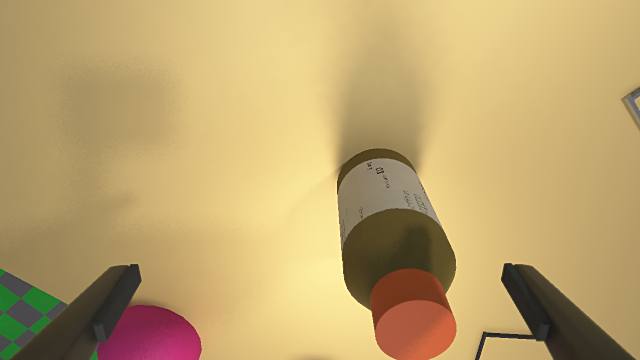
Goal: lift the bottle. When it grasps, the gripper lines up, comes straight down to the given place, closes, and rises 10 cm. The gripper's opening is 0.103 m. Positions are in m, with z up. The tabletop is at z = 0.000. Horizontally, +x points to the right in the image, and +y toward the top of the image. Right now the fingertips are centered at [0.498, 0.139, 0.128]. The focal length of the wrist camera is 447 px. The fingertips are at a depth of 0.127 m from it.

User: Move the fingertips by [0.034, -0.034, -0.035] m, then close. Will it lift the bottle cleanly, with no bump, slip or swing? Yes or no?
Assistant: Yes

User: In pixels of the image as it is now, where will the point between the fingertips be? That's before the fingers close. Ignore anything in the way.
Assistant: [407, 286]

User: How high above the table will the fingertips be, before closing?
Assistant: 0.093 m

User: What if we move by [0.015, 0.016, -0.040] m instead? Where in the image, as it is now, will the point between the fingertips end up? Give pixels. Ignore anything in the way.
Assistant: [363, 164]

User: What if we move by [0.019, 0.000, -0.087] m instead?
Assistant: [362, 156]

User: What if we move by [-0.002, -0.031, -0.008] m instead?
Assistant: [315, 333]

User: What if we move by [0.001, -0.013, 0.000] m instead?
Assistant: [323, 306]

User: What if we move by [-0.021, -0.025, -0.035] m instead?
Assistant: [264, 269]

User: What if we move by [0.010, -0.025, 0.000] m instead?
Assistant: [353, 338]

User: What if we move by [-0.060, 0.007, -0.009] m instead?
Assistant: [119, 233]
